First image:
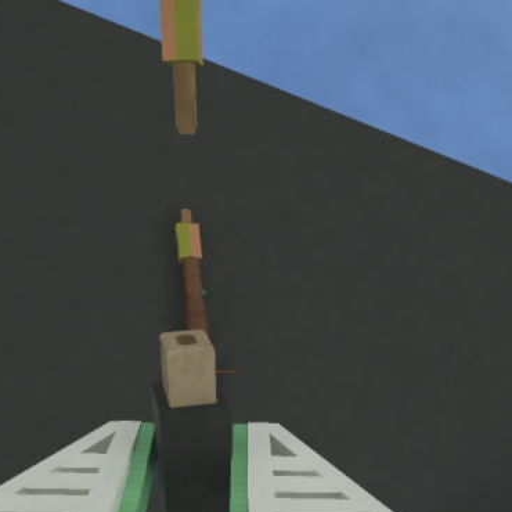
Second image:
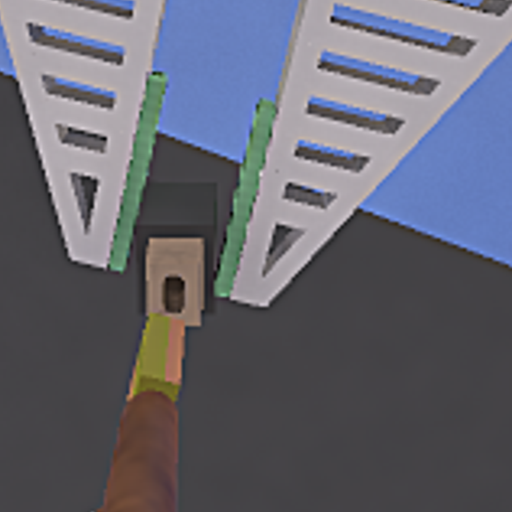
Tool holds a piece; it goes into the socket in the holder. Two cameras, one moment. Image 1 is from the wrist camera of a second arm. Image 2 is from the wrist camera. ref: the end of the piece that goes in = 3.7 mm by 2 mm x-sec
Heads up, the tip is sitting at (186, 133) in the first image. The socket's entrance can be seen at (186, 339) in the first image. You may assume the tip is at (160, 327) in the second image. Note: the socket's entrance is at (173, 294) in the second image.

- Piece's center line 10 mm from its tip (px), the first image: (182, 24)
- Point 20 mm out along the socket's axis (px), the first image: (178, 174)
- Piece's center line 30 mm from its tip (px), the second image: (143, 478)
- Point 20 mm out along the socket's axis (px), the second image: (166, 368)
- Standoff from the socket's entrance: 24 mm
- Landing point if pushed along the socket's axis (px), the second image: (170, 240)
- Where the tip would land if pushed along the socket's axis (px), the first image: (196, 354)
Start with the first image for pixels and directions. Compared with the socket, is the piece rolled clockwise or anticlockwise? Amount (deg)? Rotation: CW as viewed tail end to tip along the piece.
Clockwise, 15°
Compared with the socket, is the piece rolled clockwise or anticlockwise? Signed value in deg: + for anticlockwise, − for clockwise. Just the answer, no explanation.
-15
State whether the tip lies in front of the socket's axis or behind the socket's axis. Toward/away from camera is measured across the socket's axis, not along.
In front
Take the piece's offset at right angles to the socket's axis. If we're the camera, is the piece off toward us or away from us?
toward us
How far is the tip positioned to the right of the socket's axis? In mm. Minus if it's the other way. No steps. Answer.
1
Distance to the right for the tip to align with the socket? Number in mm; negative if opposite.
-1
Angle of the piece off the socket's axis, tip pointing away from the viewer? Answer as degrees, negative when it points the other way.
0
